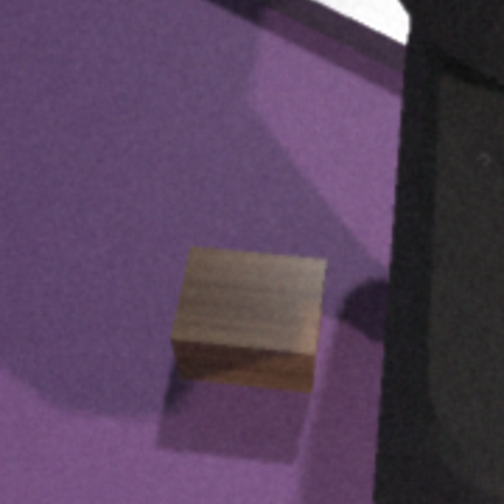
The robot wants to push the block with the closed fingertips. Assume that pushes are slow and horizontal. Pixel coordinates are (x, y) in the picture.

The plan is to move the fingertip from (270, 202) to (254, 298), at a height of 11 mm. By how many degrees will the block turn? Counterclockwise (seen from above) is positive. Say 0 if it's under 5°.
0
